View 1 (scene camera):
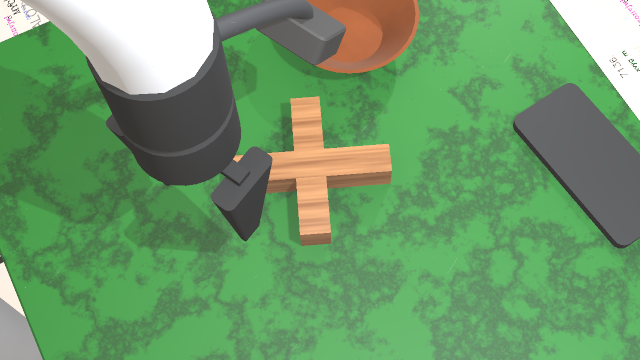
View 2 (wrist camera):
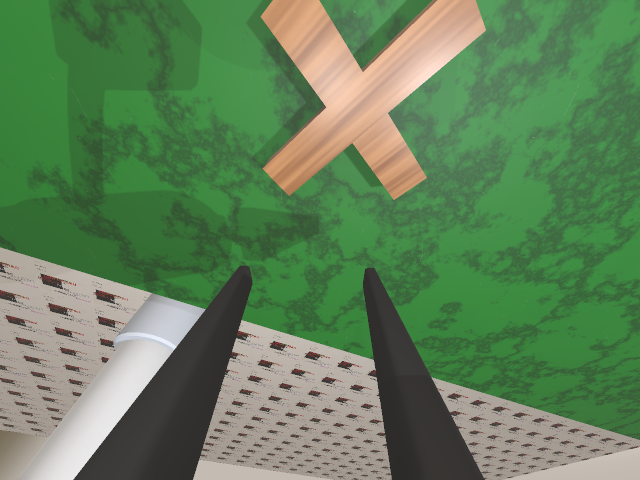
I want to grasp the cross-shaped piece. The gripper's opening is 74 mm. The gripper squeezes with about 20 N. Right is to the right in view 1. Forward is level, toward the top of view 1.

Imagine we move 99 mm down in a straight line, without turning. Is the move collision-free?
No
